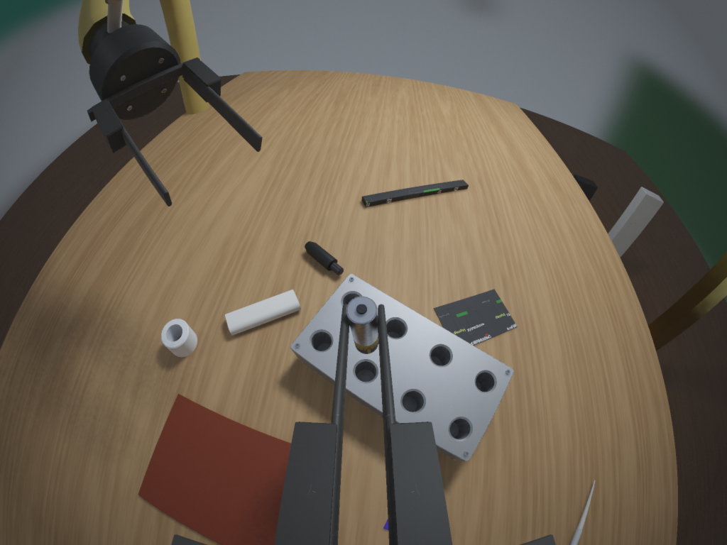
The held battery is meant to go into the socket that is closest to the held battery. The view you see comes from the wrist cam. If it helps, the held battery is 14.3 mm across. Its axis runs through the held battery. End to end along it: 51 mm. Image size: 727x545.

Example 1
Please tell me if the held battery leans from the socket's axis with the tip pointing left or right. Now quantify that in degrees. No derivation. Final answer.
right, 3.1°
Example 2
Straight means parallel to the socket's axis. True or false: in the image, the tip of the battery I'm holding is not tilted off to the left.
True
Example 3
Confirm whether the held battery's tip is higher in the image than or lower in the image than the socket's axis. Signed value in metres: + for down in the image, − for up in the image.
-0.0048
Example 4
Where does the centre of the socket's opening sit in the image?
[365, 371]
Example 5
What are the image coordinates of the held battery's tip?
[366, 343]
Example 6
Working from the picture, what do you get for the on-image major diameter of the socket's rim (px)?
22 px
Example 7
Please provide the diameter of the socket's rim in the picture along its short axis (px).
21 px
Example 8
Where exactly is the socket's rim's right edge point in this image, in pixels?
[376, 371]
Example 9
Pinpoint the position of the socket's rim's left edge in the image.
[354, 371]
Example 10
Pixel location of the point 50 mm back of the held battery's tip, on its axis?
[361, 309]
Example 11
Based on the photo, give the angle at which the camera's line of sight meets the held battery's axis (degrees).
18.0°
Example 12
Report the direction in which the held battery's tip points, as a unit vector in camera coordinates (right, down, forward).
[0.05, 0.52, 0.85]
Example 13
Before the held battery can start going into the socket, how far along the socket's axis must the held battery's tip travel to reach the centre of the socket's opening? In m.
Hard to tell from nearly end-on: roughly 0.0450 to 0.0700 m. A side view would settle it.
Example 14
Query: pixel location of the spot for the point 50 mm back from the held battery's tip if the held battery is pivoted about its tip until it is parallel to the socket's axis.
[367, 309]
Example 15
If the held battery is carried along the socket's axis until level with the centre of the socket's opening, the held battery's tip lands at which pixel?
[365, 365]
